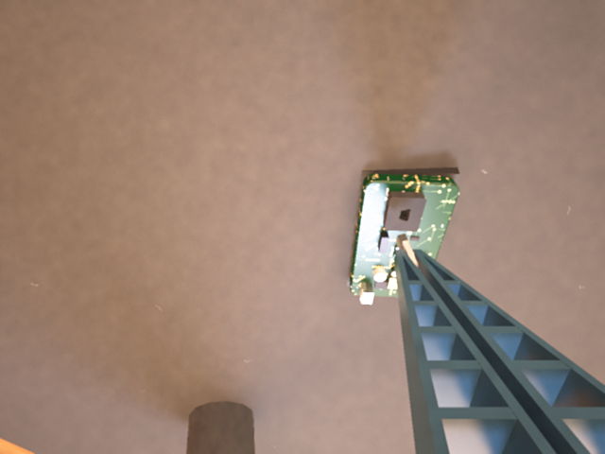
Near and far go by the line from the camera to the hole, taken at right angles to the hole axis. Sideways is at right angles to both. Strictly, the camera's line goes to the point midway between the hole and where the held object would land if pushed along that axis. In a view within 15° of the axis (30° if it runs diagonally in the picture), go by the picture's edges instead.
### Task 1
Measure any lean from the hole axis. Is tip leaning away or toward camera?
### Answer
toward
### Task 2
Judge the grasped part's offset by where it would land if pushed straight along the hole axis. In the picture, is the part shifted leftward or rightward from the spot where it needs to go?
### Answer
It's shifted leftward.
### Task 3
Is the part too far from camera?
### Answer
Yes
